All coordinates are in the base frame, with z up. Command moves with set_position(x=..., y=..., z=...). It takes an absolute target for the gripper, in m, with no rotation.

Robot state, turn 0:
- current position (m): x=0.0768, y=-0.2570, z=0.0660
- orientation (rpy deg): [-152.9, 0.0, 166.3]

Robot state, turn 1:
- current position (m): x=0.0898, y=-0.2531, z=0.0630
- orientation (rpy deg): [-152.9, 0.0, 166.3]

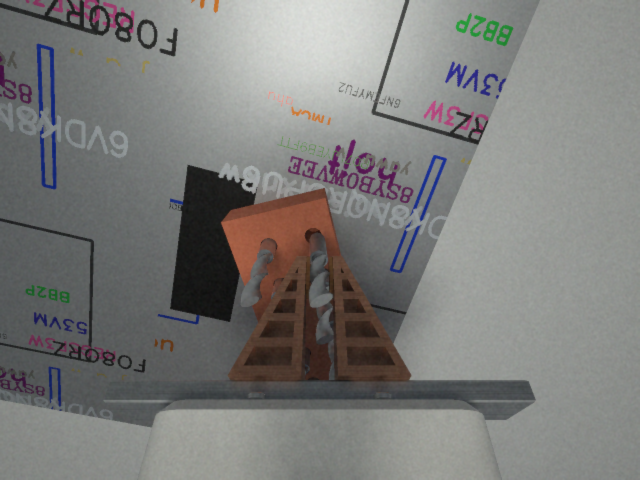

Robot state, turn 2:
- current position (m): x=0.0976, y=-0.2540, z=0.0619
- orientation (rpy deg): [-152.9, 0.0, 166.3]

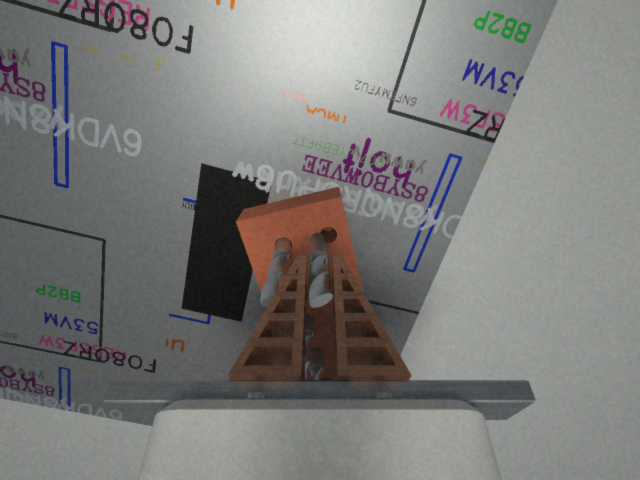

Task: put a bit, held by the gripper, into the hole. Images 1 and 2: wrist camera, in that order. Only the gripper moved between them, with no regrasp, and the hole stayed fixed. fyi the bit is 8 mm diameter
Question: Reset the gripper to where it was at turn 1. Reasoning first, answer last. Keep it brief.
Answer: Now at x=0.0976, y=-0.2540, z=0.0619
Move by x=-0.0078, y=0.0009, z=0.0011
x: 0.0976 - 0.0078 = 0.0898
y: -0.2540 + 0.0009 = -0.2531
z: 0.0619 + 0.0011 = 0.0630
Answer: set_position(x=0.0898, y=-0.2531, z=0.0630)

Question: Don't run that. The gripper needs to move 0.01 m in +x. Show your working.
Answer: Now at x=0.0976, y=-0.2540, z=0.0619
Move by x=0.0100, y=0.0000, z=0.0000
x: 0.0976 + 0.0100 = 0.1076
y: -0.2540 + 0.0000 = -0.2540
z: 0.0619 + 0.0000 = 0.0619
Answer: set_position(x=0.1076, y=-0.2540, z=0.0619)

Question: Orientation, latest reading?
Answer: [-152.9, 0.0, 166.3]
